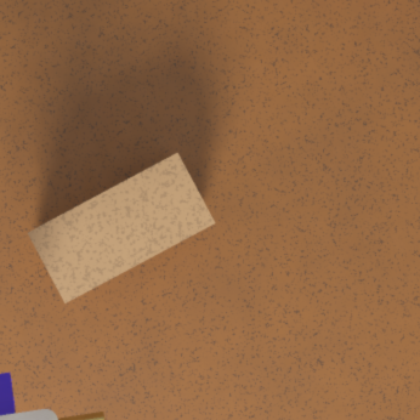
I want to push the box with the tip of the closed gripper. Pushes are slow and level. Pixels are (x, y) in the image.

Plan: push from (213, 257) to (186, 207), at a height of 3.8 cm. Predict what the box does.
It slides, and turns counterclockwise by about 15° (seen from above).

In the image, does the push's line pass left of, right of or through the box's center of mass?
Right of it
